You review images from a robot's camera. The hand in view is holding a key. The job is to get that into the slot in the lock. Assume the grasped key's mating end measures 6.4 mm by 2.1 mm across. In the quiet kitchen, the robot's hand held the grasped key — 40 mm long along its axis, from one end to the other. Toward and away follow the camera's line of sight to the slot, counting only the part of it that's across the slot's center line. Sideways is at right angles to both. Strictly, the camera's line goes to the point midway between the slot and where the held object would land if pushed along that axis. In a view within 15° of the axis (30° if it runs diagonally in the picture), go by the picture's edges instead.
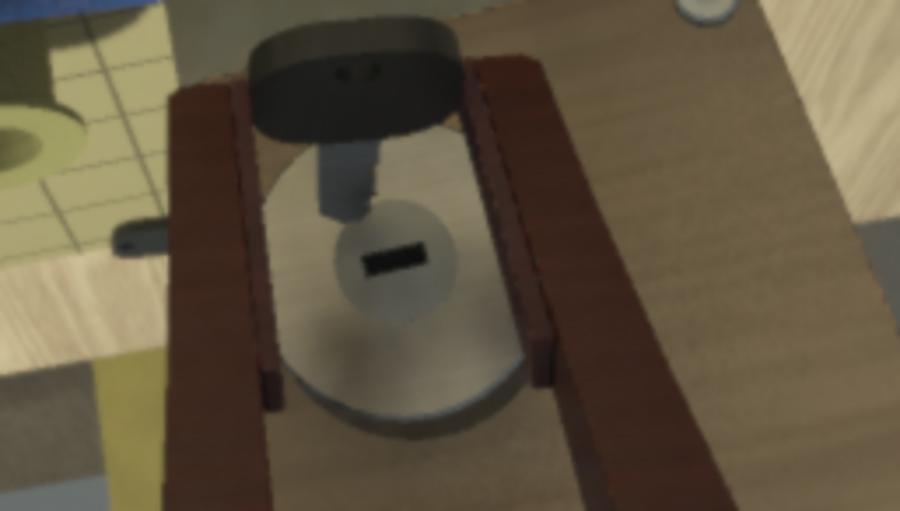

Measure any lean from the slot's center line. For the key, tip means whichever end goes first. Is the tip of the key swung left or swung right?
It's swung left.

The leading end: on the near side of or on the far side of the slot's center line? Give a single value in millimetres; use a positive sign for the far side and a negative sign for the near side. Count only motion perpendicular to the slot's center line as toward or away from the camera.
+5

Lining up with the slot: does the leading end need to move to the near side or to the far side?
Near side

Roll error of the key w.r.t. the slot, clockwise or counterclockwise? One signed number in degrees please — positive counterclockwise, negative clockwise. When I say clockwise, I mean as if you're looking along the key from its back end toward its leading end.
-5

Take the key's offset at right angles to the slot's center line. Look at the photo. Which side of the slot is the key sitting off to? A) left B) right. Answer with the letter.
A

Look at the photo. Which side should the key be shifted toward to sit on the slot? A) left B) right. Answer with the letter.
B
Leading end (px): [349, 212]
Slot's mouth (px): [394, 259]
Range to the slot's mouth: 17.5 cm
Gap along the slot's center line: 3 mm
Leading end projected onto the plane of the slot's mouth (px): [354, 221]
